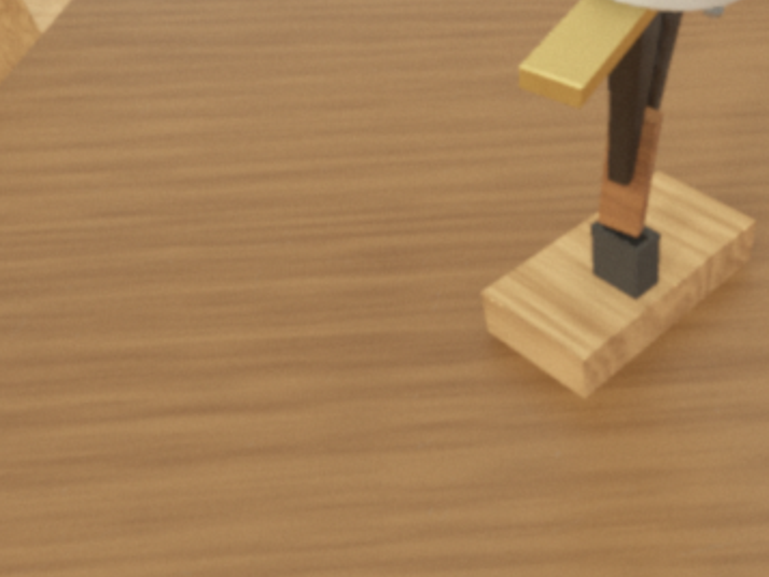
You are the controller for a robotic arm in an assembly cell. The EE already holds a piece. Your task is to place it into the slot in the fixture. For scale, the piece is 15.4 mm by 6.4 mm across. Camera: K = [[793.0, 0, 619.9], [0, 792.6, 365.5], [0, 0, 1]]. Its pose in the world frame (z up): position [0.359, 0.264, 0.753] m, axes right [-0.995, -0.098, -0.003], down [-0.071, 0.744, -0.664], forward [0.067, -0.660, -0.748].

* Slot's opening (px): (625, 229)
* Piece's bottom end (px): (621, 223)
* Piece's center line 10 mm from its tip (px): (624, 202)
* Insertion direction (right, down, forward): [0.00, 0.66, 0.75]
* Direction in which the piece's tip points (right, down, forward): [-0.10, 0.59, 0.80]
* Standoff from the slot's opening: 3.3 mm
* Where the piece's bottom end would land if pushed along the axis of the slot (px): (621, 231)
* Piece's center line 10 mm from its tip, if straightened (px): (621, 200)

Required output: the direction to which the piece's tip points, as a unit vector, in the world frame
[0.11, -0.08, -0.99]

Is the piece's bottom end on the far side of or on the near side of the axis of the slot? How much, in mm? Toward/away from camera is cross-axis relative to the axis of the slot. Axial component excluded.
0.9 mm to the near side

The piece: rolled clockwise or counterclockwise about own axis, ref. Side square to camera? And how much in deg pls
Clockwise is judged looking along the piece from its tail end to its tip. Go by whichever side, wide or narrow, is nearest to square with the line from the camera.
18° clockwise

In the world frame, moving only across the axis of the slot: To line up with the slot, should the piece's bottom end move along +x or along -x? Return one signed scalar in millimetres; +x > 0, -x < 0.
-1.4

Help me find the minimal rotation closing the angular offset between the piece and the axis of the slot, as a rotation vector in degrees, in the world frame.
[5, 6, 0]

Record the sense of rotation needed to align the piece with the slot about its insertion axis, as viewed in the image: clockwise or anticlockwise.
clockwise

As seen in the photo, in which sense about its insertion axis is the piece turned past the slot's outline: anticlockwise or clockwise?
anticlockwise

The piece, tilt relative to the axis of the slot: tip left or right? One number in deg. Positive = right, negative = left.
-6

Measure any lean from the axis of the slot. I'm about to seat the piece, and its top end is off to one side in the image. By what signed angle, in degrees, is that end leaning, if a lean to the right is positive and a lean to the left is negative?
6°

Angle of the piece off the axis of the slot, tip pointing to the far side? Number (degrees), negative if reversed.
5

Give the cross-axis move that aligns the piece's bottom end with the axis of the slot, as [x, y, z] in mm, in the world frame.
[-1.4, -1.1, 0.0]
